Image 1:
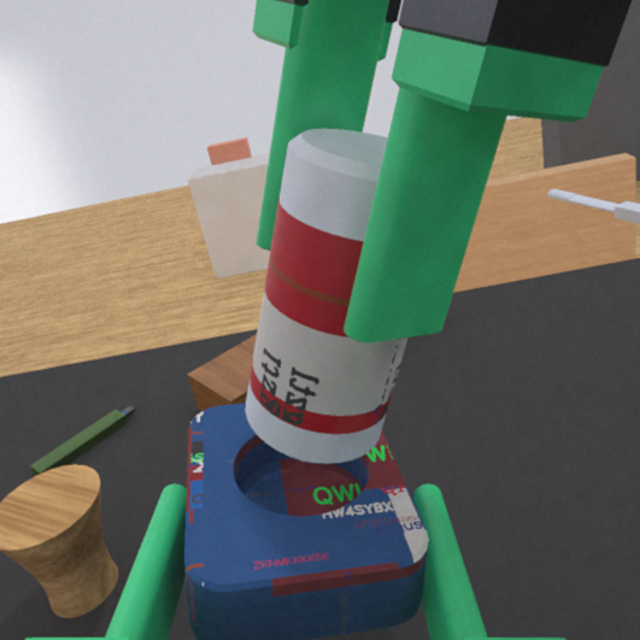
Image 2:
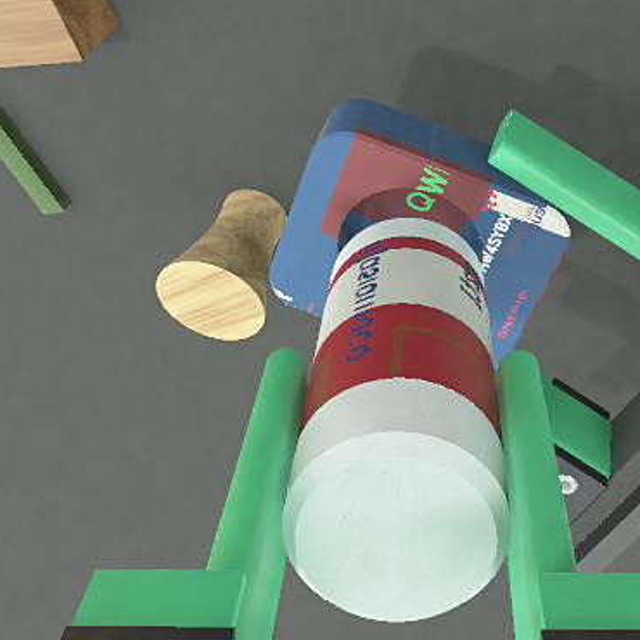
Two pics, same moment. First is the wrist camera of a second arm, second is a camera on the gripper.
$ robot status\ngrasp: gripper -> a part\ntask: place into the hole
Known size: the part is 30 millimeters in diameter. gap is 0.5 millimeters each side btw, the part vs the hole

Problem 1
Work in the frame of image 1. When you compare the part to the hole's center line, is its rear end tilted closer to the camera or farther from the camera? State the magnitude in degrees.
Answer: Closer, 2 deg

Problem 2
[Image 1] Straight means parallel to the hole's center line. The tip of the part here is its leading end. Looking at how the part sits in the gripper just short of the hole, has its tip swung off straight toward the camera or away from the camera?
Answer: Its tip has swung 2° away from the camera.

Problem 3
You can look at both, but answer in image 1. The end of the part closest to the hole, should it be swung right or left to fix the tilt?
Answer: It should be swung right.

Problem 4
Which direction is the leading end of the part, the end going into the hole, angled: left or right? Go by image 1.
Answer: left

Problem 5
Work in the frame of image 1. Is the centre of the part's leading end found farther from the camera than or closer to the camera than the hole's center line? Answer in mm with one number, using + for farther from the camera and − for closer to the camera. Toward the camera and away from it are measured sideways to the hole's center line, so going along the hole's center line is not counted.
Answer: -0.4

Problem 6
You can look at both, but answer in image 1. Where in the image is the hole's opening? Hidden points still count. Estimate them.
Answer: [301, 464]

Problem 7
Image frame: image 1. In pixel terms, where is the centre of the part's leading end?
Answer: [312, 420]

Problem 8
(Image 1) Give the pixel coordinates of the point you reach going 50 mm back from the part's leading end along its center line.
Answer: [359, 207]

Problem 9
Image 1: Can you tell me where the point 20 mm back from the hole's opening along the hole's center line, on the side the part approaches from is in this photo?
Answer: [302, 389]

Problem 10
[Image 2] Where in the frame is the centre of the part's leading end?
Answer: [408, 282]

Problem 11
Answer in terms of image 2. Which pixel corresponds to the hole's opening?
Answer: [409, 251]

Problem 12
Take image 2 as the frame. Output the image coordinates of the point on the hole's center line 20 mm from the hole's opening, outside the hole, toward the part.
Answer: [395, 315]

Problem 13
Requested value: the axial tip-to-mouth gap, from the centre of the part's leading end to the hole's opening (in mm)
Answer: 12.2 mm

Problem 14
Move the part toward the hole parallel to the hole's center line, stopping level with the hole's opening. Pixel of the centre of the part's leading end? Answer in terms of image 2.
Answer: [416, 245]

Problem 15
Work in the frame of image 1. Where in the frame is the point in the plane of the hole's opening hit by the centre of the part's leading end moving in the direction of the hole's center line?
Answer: [311, 465]

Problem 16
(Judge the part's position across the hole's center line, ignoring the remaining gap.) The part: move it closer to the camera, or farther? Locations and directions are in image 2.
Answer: Farther

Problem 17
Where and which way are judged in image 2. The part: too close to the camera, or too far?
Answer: Too close
